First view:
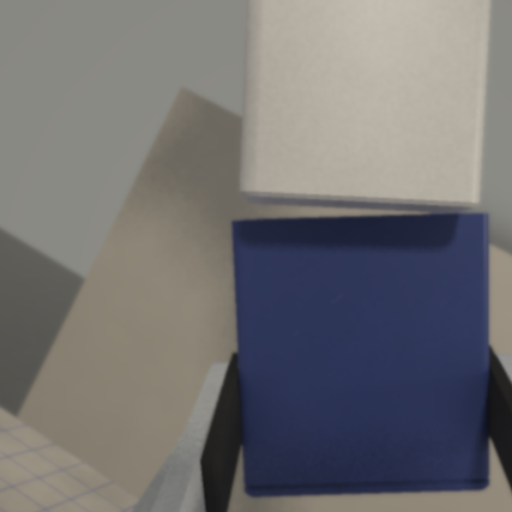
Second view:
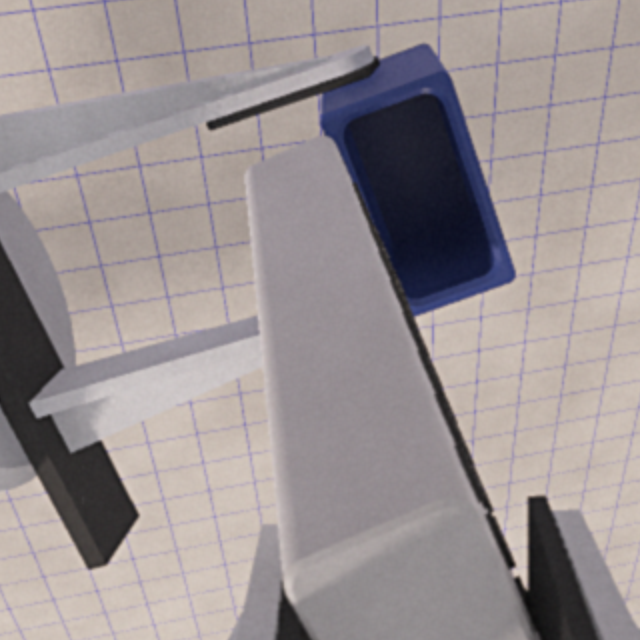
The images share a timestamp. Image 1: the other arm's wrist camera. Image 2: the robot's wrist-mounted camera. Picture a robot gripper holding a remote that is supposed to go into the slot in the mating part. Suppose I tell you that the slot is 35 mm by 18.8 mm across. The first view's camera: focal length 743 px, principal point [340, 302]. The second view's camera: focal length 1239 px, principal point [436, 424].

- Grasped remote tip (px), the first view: [356, 205]
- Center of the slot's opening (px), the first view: [358, 216]
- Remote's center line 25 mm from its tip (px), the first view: [364, 30]
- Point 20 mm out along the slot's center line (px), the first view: [355, 96]
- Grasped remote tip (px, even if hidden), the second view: [323, 234]
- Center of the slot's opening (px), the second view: [421, 201]
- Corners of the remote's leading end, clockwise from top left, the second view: [244, 171], [327, 134], [397, 293], [320, 327]
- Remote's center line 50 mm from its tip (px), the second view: [351, 338]
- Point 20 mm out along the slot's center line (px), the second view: [429, 228]
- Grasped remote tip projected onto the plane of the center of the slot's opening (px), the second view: [323, 232]
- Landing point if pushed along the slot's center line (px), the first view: [356, 217]
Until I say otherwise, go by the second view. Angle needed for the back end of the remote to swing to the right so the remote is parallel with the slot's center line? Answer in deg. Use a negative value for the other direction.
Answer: -5
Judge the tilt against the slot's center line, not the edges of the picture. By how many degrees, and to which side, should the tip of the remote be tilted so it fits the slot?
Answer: 5° to the right
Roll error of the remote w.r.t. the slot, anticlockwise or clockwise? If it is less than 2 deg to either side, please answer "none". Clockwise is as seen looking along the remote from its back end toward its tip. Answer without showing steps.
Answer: Anticlockwise
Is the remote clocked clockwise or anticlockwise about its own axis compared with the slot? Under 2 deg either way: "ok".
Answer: Anticlockwise
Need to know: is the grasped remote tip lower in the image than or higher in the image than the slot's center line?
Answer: Lower
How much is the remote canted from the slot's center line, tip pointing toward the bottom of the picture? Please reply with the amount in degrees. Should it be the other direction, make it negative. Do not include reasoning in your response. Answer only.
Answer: -3
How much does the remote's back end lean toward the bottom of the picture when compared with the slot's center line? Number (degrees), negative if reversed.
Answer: +3
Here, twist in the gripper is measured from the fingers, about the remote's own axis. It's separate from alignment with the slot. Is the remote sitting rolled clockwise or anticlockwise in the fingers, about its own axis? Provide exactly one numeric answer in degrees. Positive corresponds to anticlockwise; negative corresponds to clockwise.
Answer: +21
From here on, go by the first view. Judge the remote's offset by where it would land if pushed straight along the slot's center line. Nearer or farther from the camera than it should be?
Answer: nearer
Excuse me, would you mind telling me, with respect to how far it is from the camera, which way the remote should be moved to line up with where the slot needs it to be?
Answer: Farther from the camera
